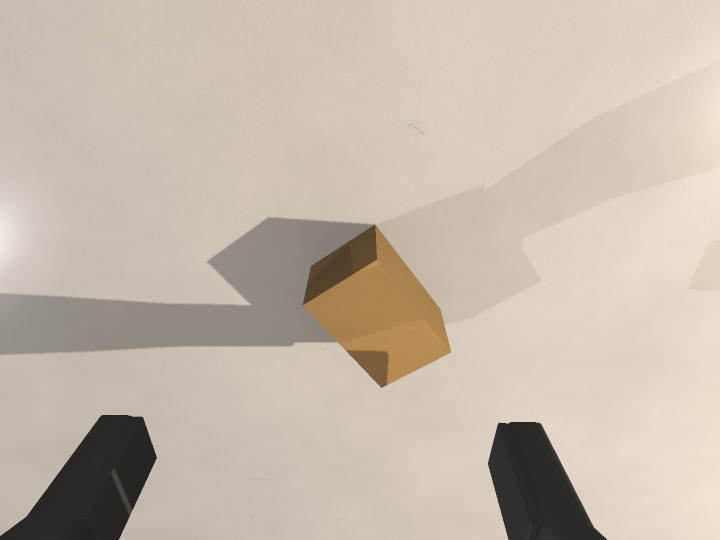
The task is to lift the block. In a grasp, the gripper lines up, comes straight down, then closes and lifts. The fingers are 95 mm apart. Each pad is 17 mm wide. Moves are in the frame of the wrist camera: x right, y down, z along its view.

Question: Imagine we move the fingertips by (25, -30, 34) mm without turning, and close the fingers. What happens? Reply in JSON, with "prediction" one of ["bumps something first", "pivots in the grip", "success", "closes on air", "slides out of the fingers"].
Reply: {"prediction": "success"}
